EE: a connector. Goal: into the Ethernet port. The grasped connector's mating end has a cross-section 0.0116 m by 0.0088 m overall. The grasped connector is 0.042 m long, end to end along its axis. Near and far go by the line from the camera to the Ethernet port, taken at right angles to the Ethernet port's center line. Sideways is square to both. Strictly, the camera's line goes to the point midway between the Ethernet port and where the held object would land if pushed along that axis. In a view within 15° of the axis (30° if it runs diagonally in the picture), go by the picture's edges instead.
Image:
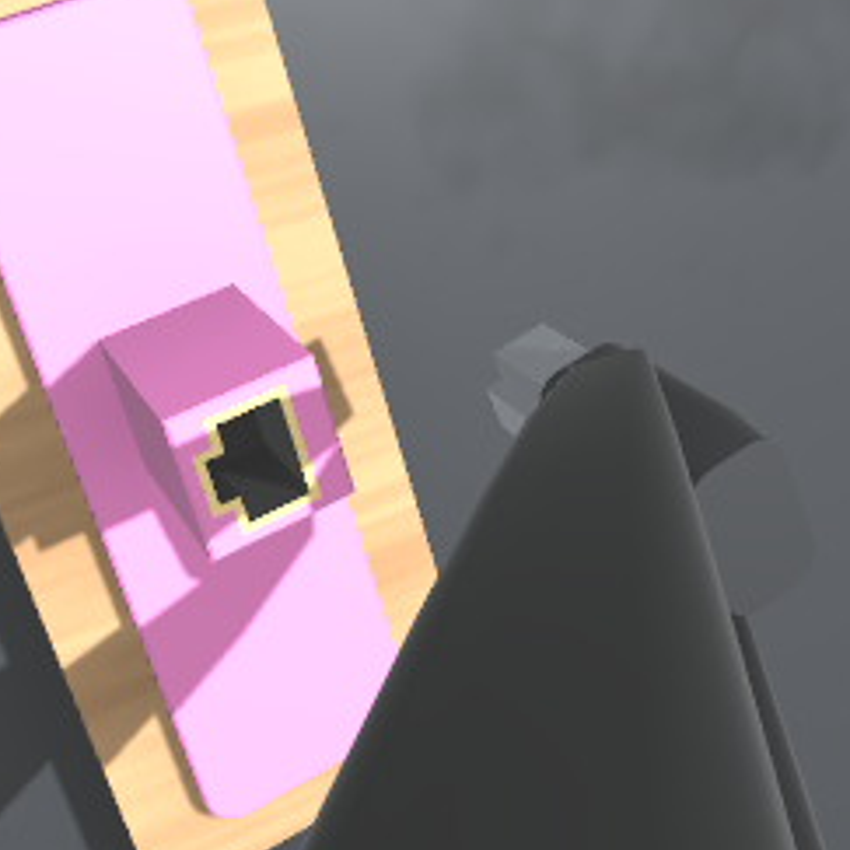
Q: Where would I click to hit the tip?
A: [535, 381]
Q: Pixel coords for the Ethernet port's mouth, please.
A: [263, 459]
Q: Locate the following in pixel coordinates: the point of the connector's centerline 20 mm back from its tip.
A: [626, 442]
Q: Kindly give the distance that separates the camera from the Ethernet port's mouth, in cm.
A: 17.4 cm
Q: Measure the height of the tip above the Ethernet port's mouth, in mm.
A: 4.7 mm
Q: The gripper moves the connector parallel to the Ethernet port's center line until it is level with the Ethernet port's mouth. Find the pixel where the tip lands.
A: [515, 367]
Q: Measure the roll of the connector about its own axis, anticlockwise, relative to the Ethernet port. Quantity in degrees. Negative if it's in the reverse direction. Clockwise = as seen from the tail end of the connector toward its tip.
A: 7
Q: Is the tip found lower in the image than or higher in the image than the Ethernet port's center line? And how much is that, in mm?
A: higher, 24.8 mm
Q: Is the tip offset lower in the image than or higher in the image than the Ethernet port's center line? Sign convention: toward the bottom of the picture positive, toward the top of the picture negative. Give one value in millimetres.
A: -24.8
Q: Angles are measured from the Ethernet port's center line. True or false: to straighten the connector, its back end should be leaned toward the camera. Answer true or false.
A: false
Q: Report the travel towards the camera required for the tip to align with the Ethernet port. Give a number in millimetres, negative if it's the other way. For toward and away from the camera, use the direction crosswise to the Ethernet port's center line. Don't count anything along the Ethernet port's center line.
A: 16.3
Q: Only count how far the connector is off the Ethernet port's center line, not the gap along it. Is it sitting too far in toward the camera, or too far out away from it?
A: Too far out away from it
